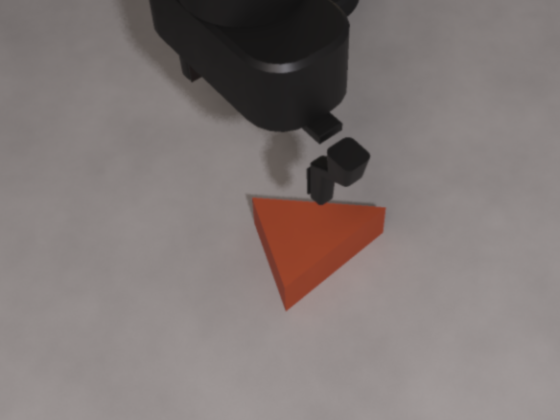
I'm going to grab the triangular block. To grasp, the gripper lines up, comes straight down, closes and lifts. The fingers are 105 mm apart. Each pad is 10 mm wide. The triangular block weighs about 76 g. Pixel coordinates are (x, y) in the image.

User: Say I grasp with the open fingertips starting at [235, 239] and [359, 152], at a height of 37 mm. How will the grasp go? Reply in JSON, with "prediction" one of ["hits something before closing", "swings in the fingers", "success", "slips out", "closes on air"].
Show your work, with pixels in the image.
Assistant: Way in: clear.
Between the pads: nothing. They close 7 mm short of it.
Answer: {"prediction": "closes on air"}
